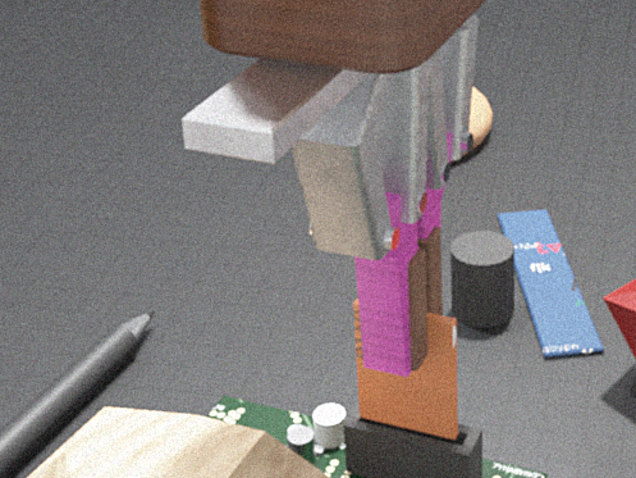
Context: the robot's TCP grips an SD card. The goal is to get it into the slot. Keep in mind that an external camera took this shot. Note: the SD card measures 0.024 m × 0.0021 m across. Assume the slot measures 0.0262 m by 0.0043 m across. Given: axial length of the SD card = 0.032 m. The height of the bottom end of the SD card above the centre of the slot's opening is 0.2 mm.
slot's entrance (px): [412, 427]
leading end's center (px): [408, 425]
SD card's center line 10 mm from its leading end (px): [407, 390]
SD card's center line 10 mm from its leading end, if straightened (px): [406, 390]
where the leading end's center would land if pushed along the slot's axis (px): [408, 426]

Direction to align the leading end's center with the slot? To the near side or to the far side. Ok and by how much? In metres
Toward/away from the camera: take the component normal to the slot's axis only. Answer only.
near side, 0.0004 m

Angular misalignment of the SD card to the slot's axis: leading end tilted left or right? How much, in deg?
0°

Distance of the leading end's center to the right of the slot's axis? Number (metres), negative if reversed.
-0.0010

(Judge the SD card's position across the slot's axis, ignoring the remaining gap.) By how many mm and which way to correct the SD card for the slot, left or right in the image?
1.0 mm right

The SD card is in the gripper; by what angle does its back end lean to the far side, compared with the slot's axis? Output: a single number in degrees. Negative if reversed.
0
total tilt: 0°
